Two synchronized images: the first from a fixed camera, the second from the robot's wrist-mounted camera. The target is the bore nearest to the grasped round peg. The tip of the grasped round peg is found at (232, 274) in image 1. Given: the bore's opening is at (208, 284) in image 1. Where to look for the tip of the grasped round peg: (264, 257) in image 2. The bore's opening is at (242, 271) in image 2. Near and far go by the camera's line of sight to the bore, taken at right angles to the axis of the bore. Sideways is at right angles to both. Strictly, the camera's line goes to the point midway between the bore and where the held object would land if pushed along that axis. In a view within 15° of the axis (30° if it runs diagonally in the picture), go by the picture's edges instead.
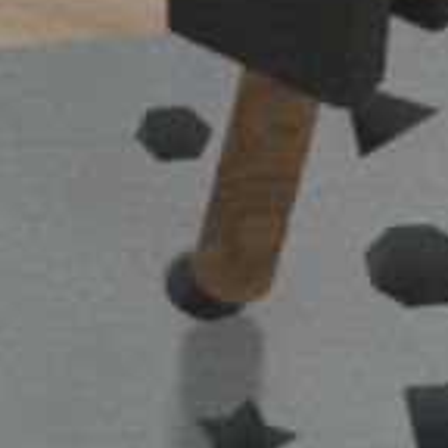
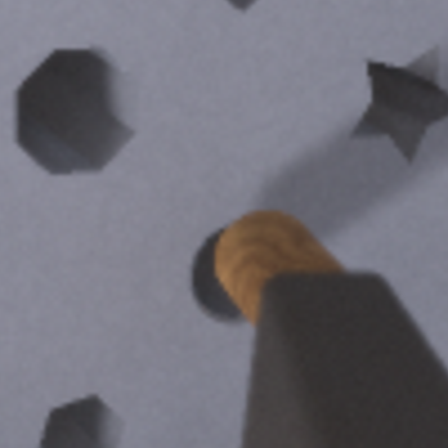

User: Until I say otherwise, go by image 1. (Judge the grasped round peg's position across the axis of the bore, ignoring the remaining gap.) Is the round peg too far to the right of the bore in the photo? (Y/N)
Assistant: Y
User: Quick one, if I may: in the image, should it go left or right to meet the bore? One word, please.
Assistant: left
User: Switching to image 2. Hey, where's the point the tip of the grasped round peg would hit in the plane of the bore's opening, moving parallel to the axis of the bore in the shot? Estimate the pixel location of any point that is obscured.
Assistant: (244, 242)
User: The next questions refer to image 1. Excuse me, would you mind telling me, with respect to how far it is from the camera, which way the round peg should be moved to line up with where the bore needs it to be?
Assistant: Farther from the camera
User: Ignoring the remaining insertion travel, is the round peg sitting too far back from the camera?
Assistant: No.
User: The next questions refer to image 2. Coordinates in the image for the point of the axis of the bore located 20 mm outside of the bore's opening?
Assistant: (401, 395)
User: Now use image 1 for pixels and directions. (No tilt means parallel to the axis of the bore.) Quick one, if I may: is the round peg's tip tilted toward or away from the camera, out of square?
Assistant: Toward
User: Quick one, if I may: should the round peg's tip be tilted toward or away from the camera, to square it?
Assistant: Away
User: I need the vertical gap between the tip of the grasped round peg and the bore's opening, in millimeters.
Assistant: 3
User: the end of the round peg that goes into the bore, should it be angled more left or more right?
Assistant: right
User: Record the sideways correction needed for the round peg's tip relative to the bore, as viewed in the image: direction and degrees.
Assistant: Right, 6°
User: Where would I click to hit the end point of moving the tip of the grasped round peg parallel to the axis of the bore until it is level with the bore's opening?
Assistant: (229, 297)
